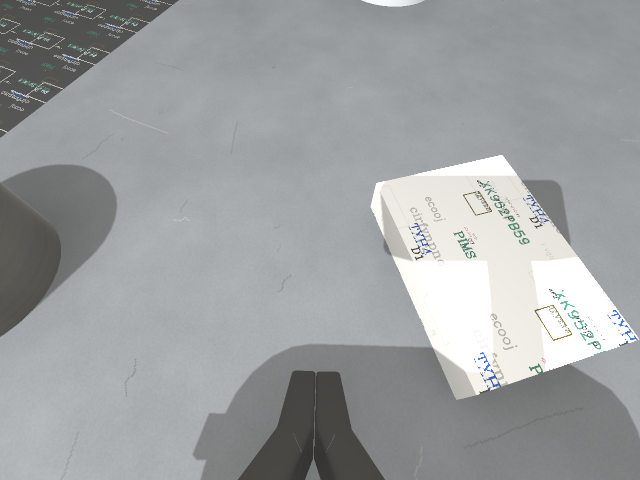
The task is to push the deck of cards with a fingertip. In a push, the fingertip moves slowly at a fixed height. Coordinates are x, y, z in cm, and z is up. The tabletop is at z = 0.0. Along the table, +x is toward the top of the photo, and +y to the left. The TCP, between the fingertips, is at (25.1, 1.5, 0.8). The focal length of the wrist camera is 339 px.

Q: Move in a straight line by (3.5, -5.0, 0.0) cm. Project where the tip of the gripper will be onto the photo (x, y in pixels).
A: (449, 287)

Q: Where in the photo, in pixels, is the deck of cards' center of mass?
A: (482, 261)

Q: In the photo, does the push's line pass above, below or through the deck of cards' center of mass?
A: Through it

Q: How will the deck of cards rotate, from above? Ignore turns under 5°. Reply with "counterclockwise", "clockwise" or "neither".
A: neither

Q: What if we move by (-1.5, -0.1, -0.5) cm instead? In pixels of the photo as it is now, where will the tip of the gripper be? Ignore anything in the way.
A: (318, 441)
